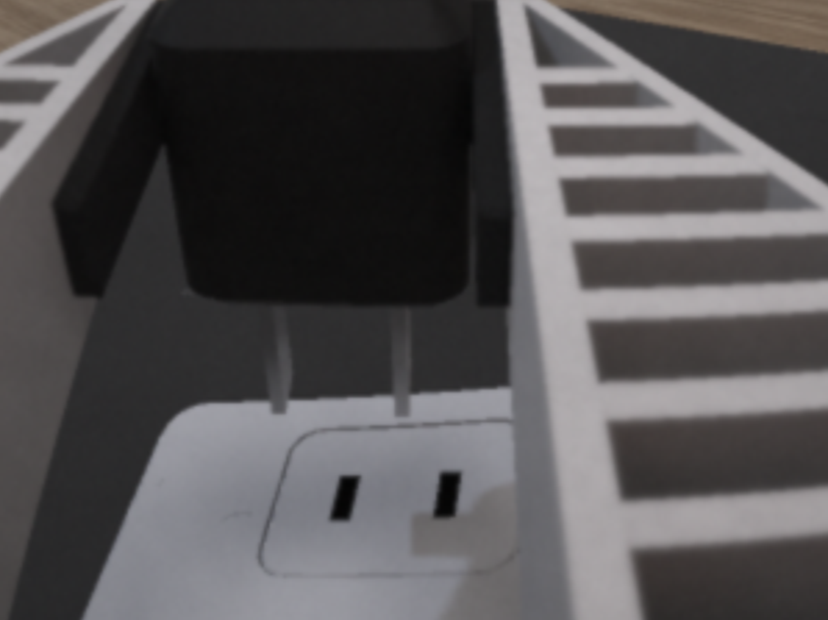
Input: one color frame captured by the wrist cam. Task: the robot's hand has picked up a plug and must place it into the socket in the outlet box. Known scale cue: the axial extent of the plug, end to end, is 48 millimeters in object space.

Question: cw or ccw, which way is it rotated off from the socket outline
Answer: ccw
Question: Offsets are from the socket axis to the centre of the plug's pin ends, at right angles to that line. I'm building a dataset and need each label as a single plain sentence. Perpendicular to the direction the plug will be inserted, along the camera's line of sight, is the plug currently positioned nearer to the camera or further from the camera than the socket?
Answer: It is positioned nearer to the camera.
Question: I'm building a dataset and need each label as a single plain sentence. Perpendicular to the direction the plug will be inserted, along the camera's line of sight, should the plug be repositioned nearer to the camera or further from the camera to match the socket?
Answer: It should be repositioned further from the camera.
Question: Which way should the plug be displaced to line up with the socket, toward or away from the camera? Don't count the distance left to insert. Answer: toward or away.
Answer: away
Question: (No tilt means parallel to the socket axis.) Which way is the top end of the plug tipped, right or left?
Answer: It's tipped right.
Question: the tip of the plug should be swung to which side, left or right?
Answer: right
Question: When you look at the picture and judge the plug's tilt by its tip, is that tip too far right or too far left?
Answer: The tip is too far left.
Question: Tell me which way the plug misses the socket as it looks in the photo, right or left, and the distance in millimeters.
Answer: Left, 1.8 millimeters
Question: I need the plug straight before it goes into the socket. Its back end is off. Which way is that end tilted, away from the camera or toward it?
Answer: Toward the camera.
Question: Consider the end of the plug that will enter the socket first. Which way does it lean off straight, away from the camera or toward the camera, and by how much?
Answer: Away from the camera, 6°
